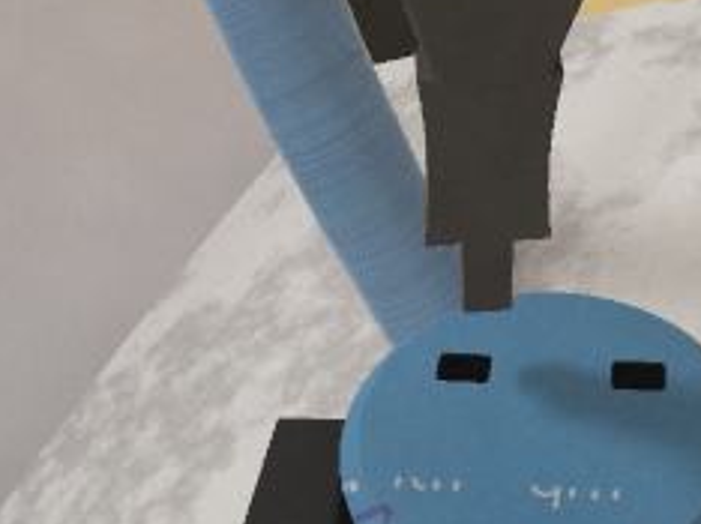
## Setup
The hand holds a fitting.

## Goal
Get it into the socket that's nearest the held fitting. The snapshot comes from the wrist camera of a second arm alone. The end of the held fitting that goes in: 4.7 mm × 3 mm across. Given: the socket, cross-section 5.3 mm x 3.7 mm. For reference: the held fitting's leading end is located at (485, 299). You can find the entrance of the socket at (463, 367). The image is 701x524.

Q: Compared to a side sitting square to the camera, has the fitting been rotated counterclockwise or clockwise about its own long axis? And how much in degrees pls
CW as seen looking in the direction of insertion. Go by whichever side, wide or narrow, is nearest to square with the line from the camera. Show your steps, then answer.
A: Across its tip, its midline runs from (461, 301) to (509, 297)
Square to the camera, that would run from (461, 299) to (510, 299)
So it's rolled about 6° counterclockwise
Answer: counterclockwise, 6 degrees
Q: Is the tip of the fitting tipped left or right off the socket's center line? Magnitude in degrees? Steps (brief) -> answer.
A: Tip at (485, 299)
30 mm back along its center line: (488, 57)
If it were straight, that would be at (460, 26)
The difference has a component of 23.9 px right
At about 12.9 px/mm, that's 23.9 / 12.9 = 1.9 mm
Its rear end leans asin(1.9 / 30) = 4° that way, so its tip points left
Answer: left, 4 degrees
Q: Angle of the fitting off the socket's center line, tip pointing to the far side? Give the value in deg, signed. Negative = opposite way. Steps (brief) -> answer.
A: Tip at (485, 299)
30 mm back along its center line: (488, 57)
If it were straight, that would be at (460, 26)
The difference has a component of 28.8 px to the near side
At about 6.54 px/mm, that's 28.8 / 6.54 = 4.4 mm
Its rear end leans asin(4.4 / 30) = 8° that way, so its tip points to the far side
Answer: +8
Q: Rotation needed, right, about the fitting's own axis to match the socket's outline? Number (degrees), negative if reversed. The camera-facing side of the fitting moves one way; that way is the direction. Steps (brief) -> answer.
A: Across its tip, its midline runs from (461, 301) to (509, 297)
Matched to the socket, that would run from (462, 297) to (509, 302)
So it's rolled about 13° right
Answer: -13
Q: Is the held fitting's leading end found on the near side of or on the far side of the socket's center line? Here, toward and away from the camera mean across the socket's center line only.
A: near side
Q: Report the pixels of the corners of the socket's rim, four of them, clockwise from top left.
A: (441, 353), (491, 355), (487, 382), (435, 379)
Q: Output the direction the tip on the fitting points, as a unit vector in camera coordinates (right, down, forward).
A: [-0.09, 0.65, 0.76]
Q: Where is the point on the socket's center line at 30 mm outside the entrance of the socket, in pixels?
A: (433, 128)
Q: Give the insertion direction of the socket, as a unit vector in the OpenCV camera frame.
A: [-0.01, 0.74, 0.67]
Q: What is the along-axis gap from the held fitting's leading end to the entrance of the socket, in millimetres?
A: 10.0 mm
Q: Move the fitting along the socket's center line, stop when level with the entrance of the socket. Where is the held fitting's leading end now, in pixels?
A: (493, 369)
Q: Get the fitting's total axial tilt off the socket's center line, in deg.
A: 9 degrees
